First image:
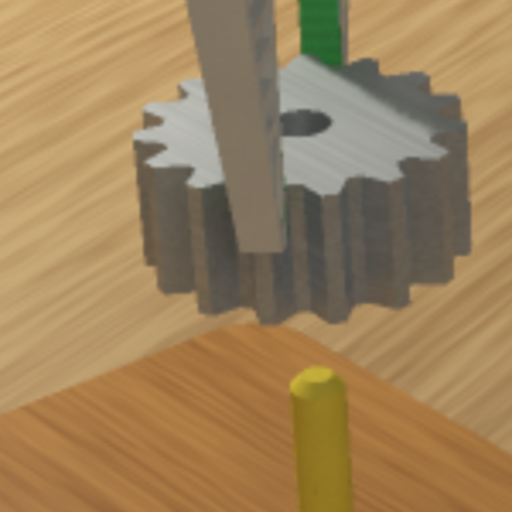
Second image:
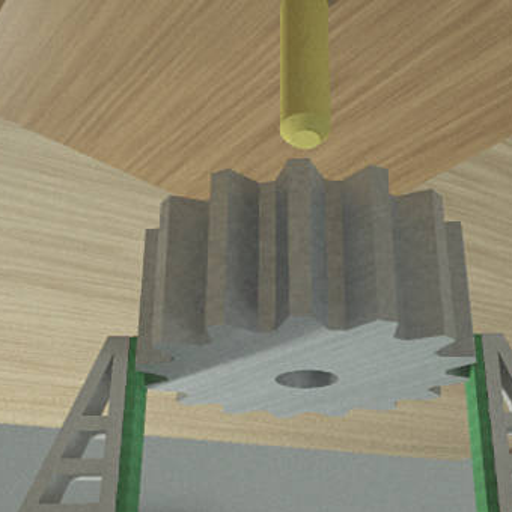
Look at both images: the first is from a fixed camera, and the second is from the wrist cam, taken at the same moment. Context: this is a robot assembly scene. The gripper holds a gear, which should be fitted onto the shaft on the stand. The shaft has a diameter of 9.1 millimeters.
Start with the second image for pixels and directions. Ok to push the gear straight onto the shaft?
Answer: Yes. It's lined up and straight, so push it straight on.
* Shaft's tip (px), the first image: (317, 374)
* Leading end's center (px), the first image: (309, 248)
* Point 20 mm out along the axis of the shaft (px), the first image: (309, 263)
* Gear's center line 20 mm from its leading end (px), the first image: (301, 132)
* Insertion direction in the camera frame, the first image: [0.01, 0.87, 0.49]
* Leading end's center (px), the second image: (304, 254)
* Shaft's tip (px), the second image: (305, 140)
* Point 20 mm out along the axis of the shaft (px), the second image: (306, 240)
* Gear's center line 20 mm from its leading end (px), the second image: (306, 369)
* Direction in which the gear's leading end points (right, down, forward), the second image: [-0.02, -0.95, 0.32]
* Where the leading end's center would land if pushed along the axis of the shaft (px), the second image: (303, 140)
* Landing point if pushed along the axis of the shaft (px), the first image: (317, 373)
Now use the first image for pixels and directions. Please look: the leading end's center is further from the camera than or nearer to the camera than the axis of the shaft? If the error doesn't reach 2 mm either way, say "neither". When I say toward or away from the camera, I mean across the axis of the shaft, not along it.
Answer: neither
